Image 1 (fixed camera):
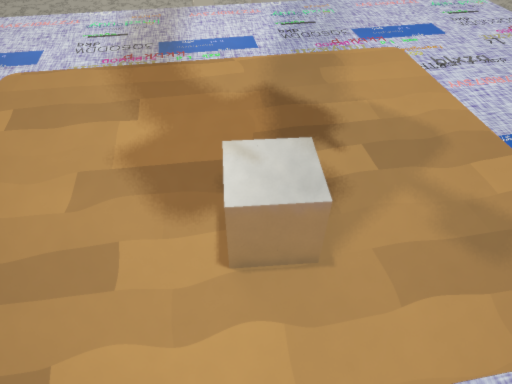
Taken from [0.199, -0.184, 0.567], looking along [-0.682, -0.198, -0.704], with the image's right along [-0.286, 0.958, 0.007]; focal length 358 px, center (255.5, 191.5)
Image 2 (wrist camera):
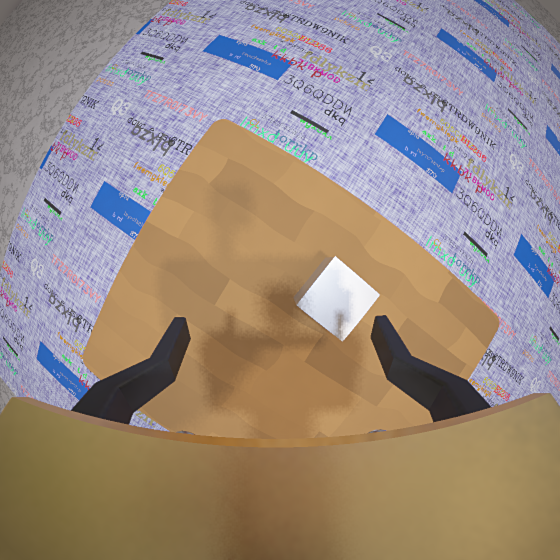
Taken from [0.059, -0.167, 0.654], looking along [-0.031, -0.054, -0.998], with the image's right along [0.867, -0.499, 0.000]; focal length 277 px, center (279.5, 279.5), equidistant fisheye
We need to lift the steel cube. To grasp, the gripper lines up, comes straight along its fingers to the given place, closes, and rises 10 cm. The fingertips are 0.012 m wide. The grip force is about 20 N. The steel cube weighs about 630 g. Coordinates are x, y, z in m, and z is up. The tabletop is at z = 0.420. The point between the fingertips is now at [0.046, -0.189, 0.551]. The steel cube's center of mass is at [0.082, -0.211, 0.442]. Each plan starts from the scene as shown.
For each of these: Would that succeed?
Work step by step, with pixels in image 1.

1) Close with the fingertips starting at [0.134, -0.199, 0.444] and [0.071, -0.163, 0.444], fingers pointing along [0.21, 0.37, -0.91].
Open fingertips: [266, 300] and [375, 202]
Their height above the table: 0.024 m
Way in: clear.
The fingers overlap it by 0.024 m from their tips.
They meet a corner or a slope.
That's too steep for friction to hold.
Answer: No.

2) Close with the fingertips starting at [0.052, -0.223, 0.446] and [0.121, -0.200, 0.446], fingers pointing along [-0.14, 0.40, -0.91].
Open fingertips: [263, 152] and [273, 267]
Their height above the table: 0.026 m
Way in: clear.
The fingers overlap it by 0.021 m from their tips.
Width at the pads: 0.043 m
Once gripped, the pads press on it head-on.
Weight: about 630 g
Center of mass: [270, 202]
The pads can hold that.
Answer: Yes.

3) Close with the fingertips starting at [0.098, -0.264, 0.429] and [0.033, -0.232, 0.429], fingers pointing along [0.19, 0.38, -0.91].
Open fingertips: [160, 219] and [257, 153]
Their height above the table: 0.009 m
Way in: clear.
Between the pads: nothing. They close 0.005 m to the side of it.
Answer: No.

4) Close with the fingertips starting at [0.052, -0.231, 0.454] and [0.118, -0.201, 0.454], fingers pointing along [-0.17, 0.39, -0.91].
Open fingertips: [250, 137] and [272, 250]
Their height above the table: 0.034 m
Way in: clear.
The fingers overlap it by 0.013 m from their tips.
Width at the pads: 0.043 m
Once gripped, the pads press on it head-on.
Weight: about 630 g
Center of mass: [270, 202]
The pads can hold that.
Answer: Yes.

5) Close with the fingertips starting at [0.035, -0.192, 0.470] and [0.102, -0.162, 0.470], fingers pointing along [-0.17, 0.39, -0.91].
Open fingertips: [331, 108] and [387, 215]
Their height above the table: 0.050 m
Way in: clear.
Between the pads: nothing. They close 0.009 m to the side of it.
Answer: No.

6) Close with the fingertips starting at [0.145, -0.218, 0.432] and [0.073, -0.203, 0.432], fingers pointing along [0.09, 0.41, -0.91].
Open fingertips: [210, 327] and [288, 206]
Their height above the table: 0.012 m
Way in: a finger hits the steel cube at [256, 141].
Answer: No.
